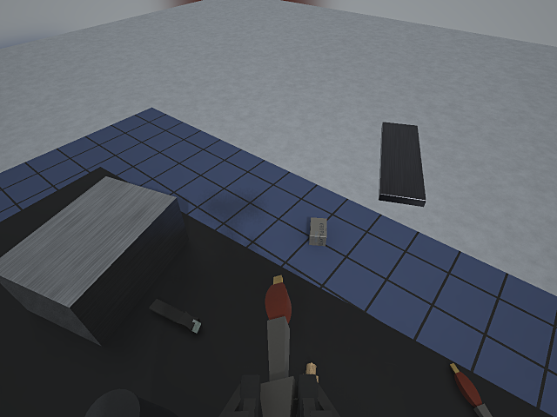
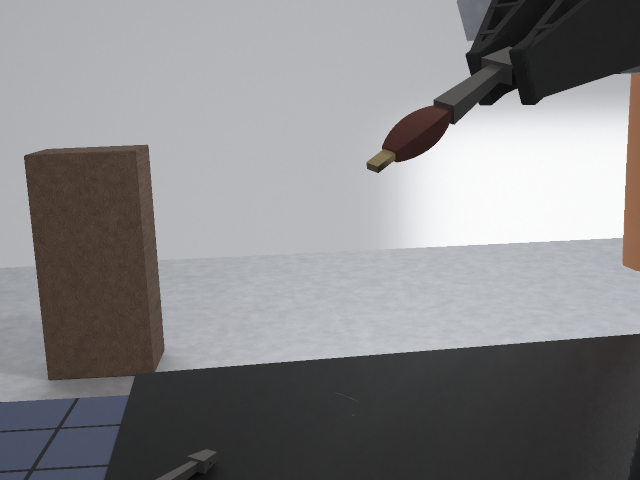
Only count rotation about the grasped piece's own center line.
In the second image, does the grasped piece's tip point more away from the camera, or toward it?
Toward

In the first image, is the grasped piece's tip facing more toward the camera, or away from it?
Away

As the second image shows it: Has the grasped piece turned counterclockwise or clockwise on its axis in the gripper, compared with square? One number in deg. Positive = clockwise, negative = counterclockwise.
+16
